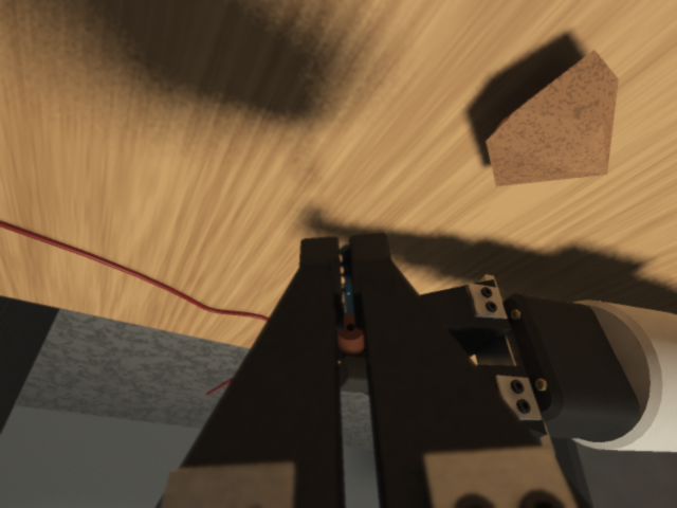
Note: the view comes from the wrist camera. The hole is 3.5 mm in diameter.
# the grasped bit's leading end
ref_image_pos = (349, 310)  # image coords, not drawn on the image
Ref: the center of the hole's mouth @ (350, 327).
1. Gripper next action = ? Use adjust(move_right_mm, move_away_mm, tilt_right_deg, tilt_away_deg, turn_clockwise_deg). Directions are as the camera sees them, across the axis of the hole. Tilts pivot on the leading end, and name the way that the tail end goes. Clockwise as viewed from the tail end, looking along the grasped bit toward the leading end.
adjust(0.0, 0.1, 0, 13, 0)
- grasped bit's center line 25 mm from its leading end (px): (347, 288)
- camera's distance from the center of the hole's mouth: 15.8 cm
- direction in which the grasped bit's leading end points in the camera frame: [0.05, 0.41, 0.91]
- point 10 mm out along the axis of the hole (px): (349, 315)
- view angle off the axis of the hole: 27 deg
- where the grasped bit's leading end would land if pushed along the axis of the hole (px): (350, 327)
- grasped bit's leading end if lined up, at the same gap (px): (349, 310)
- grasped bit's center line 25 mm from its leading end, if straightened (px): (346, 271)
